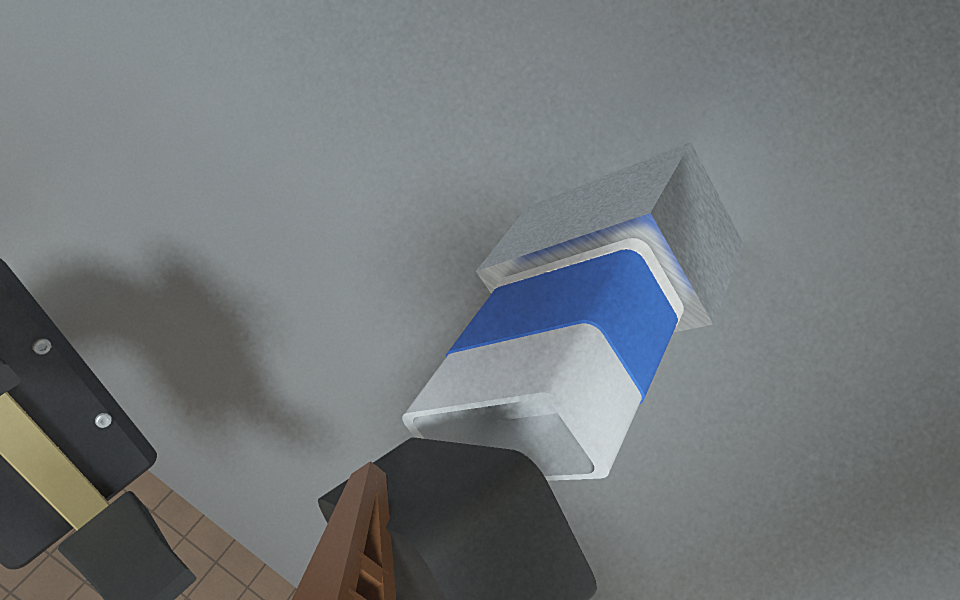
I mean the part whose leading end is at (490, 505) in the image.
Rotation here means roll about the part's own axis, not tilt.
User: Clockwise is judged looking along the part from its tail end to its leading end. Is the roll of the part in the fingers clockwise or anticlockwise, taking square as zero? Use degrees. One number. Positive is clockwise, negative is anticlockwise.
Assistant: -11
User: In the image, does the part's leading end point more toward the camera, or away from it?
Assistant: Away
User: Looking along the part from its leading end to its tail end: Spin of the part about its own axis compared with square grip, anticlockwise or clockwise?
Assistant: Clockwise
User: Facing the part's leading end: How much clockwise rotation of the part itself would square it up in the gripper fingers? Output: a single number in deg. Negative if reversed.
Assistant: -11
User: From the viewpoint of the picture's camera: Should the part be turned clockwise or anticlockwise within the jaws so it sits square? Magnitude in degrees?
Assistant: 11 degrees clockwise
